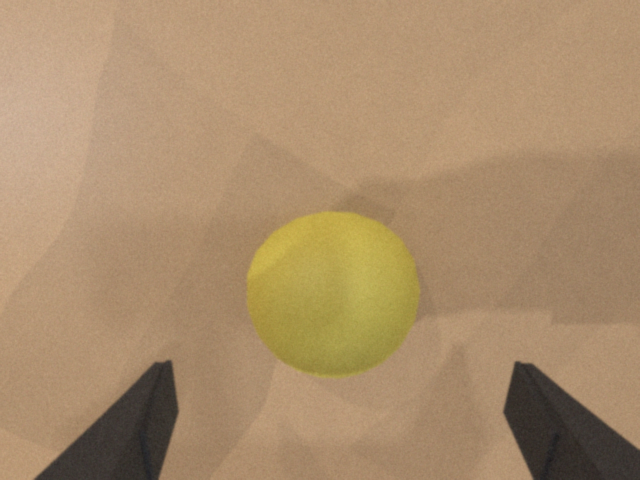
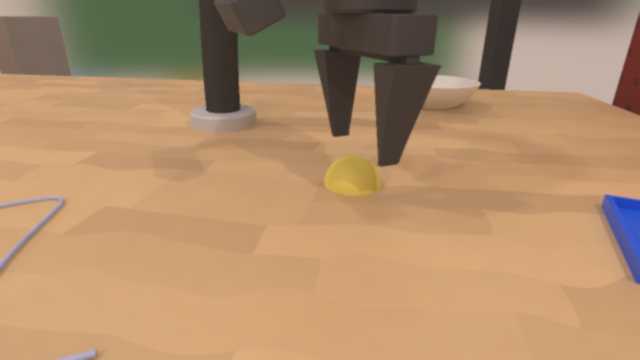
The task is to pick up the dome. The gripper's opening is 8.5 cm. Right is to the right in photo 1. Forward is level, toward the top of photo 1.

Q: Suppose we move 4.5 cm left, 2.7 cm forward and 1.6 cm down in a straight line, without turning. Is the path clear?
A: No
